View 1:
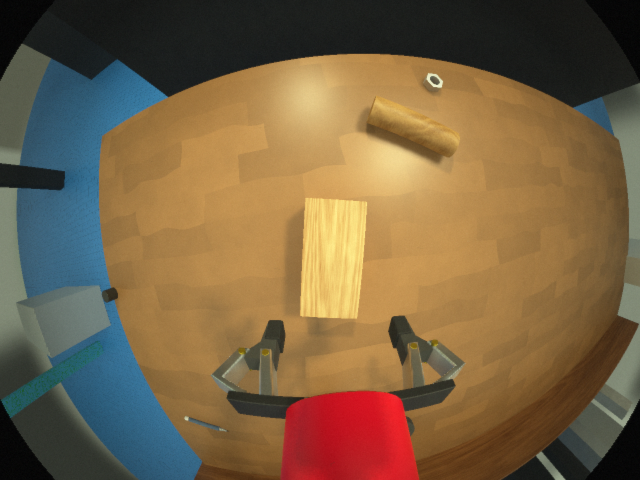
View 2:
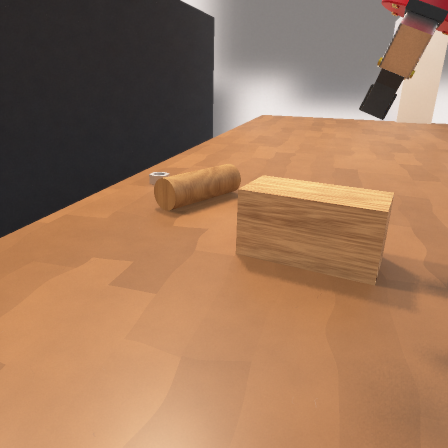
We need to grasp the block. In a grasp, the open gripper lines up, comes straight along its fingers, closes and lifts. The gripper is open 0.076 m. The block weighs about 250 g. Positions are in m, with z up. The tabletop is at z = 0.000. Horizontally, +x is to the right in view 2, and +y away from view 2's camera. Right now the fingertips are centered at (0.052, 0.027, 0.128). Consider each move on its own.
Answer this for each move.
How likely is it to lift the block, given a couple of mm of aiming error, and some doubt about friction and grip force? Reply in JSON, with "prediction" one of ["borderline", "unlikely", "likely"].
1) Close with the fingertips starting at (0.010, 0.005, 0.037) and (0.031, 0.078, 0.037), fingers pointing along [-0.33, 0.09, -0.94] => {"prediction": "likely"}
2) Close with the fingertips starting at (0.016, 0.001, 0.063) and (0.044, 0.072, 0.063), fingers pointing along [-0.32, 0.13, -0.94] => {"prediction": "borderline"}
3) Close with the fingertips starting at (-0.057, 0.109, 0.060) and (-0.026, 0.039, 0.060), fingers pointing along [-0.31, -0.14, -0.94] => {"prediction": "unlikely"}
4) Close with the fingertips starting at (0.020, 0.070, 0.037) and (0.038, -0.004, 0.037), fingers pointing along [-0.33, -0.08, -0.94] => {"prediction": "unlikely"}
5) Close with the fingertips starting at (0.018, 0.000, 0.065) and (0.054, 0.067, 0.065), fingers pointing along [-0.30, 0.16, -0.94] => {"prediction": "unlikely"}
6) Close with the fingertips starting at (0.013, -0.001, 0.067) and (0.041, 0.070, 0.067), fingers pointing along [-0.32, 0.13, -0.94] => {"prediction": "unlikely"}
